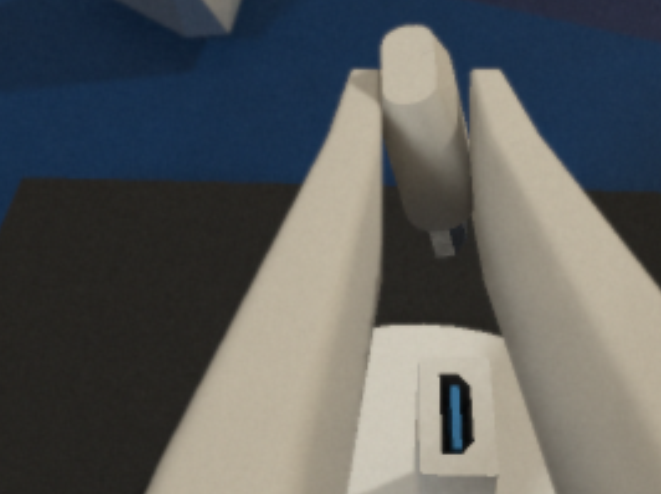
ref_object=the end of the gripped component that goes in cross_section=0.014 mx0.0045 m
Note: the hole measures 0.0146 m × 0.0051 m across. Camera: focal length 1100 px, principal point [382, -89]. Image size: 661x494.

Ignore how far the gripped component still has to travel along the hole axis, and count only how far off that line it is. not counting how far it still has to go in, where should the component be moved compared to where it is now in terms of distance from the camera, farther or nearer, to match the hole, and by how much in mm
nearer, 3 mm
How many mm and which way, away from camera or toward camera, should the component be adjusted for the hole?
3 mm toward the camera.
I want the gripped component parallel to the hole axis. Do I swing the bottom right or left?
Left
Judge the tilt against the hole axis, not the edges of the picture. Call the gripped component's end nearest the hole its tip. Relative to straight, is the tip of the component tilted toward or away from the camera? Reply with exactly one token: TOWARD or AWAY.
AWAY
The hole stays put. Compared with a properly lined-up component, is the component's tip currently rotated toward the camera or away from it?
The tip is rotated 8° away from the camera.
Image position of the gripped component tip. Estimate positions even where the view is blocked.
[449, 215]
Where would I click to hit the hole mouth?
[456, 412]
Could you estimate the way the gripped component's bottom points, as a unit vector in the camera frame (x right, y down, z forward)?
[0.20, 0.79, 0.57]
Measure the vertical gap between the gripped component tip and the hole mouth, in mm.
39 mm
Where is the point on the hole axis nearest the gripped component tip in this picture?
[469, 232]
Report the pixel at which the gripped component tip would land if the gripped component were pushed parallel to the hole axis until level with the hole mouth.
[438, 394]
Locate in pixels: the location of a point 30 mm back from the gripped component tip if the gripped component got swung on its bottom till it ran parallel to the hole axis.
[459, 47]
